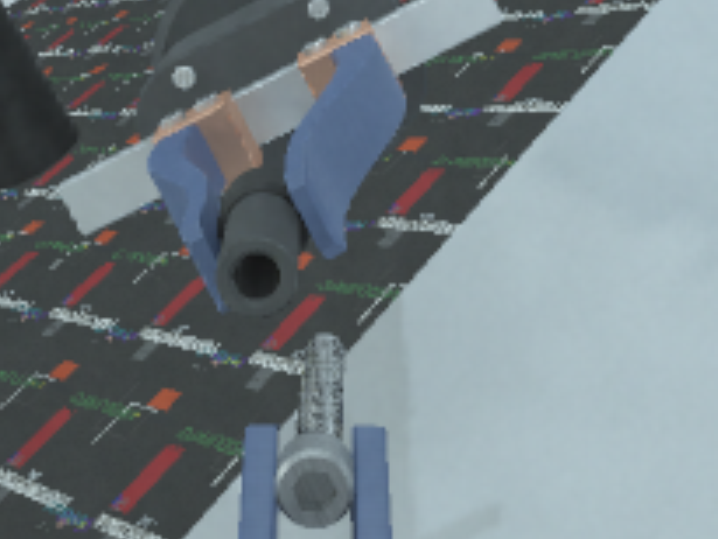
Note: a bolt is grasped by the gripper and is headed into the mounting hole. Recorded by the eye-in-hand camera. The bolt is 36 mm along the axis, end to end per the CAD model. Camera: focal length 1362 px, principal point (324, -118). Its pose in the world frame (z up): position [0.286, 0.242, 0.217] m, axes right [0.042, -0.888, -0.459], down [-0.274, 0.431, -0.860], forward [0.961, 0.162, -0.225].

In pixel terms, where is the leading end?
(325, 352)
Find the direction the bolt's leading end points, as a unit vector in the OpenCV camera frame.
[0.03, -0.03, 1.00]
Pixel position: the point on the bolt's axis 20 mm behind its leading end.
(319, 421)
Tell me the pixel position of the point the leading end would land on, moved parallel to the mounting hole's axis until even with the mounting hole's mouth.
(324, 320)
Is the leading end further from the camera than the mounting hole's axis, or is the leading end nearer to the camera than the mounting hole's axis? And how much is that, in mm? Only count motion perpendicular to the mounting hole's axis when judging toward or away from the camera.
5.0 mm further
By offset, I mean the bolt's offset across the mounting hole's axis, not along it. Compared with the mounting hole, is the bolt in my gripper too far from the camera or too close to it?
It's too far from the camera.
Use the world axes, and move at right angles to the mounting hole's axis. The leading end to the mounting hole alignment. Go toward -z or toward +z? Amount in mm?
8.9 mm +z
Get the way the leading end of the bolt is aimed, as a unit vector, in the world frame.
[0.97, 0.12, -0.22]
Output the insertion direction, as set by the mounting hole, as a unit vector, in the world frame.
[0.97, 0.16, -0.20]
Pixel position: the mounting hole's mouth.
(256, 278)
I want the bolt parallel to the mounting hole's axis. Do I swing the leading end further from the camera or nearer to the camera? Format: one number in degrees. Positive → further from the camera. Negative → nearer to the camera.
0
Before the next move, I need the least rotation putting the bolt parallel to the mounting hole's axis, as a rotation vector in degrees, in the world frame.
[1, -1, 2]
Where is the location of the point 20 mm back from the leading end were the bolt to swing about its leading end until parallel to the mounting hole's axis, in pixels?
(326, 420)
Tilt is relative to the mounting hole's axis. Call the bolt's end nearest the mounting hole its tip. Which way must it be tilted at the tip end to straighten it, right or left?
left
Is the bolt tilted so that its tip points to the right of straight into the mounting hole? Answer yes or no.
yes
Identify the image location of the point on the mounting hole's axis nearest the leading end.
(252, 307)
